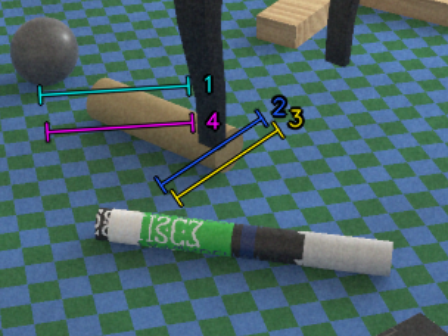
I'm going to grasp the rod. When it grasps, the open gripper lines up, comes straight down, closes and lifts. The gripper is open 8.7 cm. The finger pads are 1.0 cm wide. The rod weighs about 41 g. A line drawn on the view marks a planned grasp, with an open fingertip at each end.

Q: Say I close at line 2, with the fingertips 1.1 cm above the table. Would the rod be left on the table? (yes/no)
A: no
